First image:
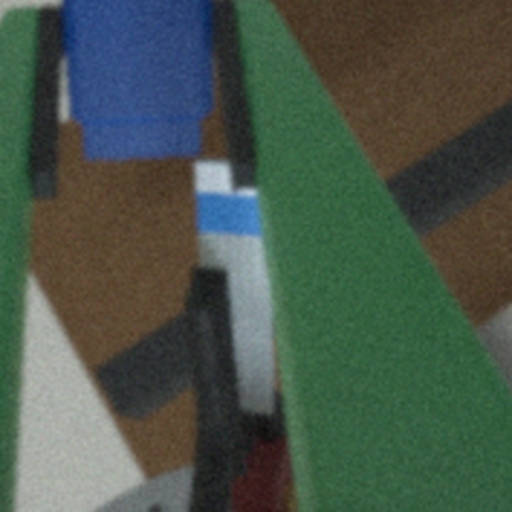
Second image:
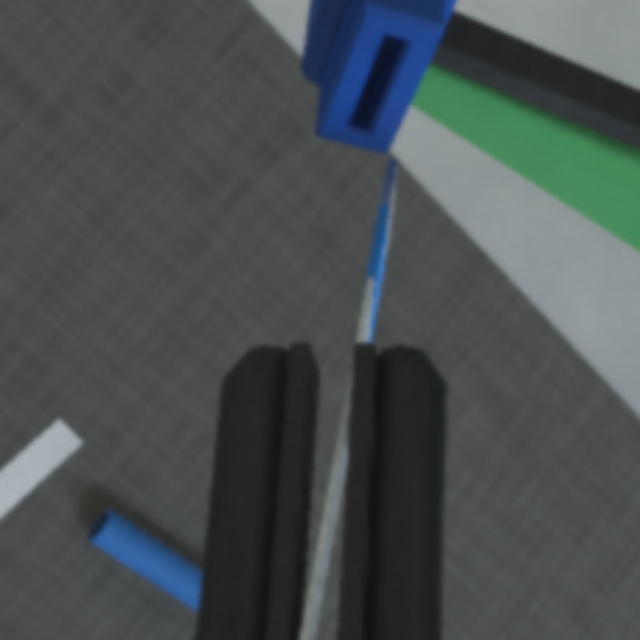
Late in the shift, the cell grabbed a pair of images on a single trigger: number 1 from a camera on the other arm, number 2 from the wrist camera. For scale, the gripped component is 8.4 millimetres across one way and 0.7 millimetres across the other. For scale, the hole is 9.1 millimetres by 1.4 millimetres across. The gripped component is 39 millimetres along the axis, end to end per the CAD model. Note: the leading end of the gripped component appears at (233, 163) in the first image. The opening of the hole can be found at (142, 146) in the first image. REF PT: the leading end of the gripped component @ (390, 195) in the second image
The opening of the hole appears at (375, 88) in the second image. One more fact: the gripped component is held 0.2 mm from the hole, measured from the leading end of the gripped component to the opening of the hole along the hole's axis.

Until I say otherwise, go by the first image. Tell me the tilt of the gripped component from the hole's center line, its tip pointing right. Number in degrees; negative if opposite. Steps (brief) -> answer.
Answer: Tip at (233, 163)
30 mm back along its center line: (238, 358)
If it were straight, that would be at (233, 371)
The difference has a component of 6.3 px right
At about 8.14 px/mm, that's 6.3 / 8.14 = 0.8 mm
Its tail end leans asin(0.8 / 30) = 2° that way, so its tip points left
Final answer: -2
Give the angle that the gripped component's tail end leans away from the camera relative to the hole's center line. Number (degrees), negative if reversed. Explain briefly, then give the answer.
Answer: Tip at (233, 163)
30 mm back along its center line: (238, 358)
If it were straight, that would be at (233, 371)
The difference has a component of 12.6 px away from the camera
At about 5.64 px/mm, that's 12.6 / 5.64 = 2.2 mm
Its tail end leans asin(2.2 / 30) = 4° that way, so its tip points toward the camera
Final answer: 4
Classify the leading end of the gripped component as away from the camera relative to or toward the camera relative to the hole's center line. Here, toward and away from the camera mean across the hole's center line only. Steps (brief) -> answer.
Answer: The first image: tip at (233, 163), hole at (142, 146)
The second image: tip at (390, 195), hole at (375, 88)
Let g be the gap along the axis, d the offset away from the first image's camera, and s the offset to the right in the first image
s ≈ 10.2 mm
In the first image it looks 2.2 mm out along the axis: 0.85 g - 0.53 d + 0.02 s = 2.2
In the second image it looks 1.8 mm across the axis (right is positive): -0.99 d - 0.16 s = 1.8
Solving: g = 0.2 mm, d = -3.5 mm
Final answer: toward
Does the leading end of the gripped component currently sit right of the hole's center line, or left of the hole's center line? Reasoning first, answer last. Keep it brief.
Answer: Tip at (233, 163), hole at (142, 146)
Gap along the axis ≈ 0.2 mm
Pushed straight in, it lands at (233, 161)
Its miss has a component of 90.4 px right
Scale that way ≈ 8.9 px/mm
Offset = 90.4 / 8.9 = 10.2 mm
Final answer: right
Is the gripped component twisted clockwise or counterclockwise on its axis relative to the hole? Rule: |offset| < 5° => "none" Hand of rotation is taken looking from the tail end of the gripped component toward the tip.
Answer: counterclockwise
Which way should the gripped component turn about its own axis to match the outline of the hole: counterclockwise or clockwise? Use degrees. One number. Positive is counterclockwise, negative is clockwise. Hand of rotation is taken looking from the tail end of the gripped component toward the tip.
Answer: -13
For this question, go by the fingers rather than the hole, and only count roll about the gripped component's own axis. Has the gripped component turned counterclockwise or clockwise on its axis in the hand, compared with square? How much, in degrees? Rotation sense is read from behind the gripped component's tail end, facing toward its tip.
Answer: clockwise, 8°
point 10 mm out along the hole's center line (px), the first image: (145, 219)
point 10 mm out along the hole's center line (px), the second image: (363, 212)
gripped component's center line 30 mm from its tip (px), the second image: (317, 588)
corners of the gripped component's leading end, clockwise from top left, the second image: (388, 157), (398, 159), (391, 229), (382, 228)
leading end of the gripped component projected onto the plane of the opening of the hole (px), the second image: (390, 192)
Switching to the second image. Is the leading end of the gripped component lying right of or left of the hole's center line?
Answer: right
